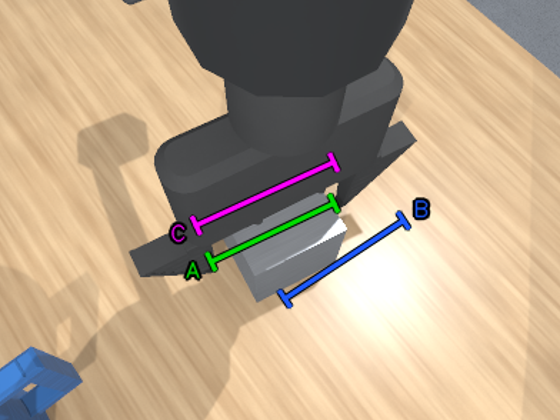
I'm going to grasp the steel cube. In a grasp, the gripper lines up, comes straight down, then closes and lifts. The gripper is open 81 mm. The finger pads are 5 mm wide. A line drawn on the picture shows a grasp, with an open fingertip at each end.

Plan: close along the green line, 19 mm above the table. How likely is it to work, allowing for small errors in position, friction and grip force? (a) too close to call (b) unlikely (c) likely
c
